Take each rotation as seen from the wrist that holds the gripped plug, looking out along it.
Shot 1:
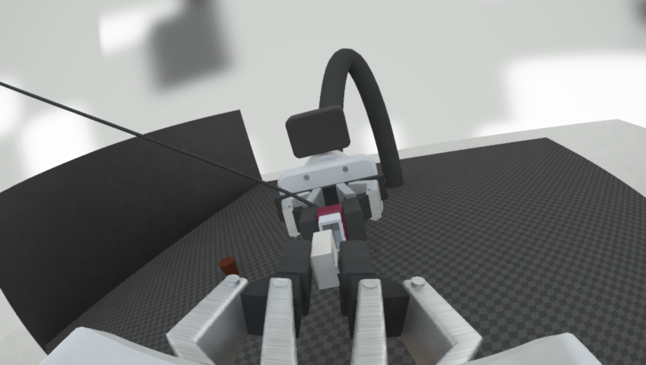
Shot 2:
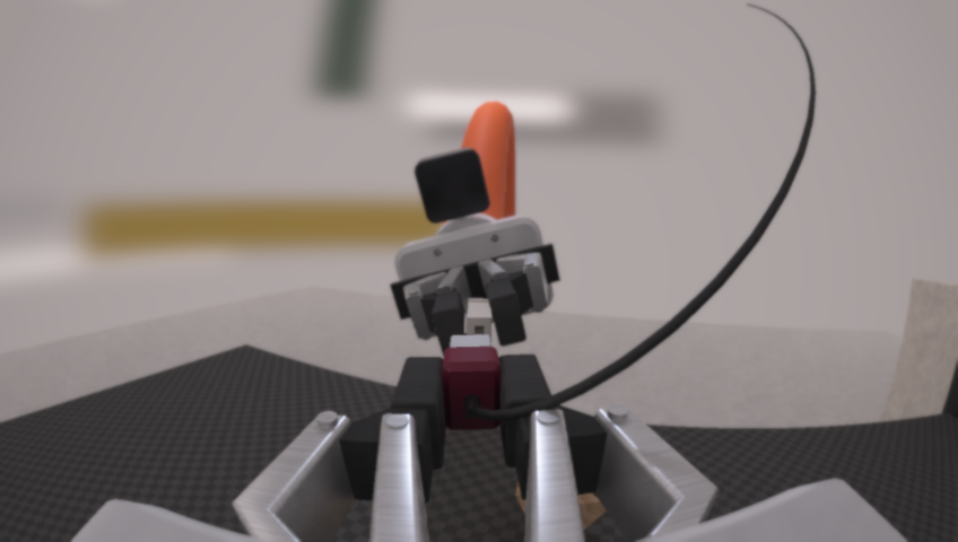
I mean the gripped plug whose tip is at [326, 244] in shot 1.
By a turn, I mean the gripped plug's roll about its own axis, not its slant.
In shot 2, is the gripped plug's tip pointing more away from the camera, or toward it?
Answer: Toward

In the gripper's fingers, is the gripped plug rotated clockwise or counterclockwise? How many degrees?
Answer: Counterclockwise, 14.4°
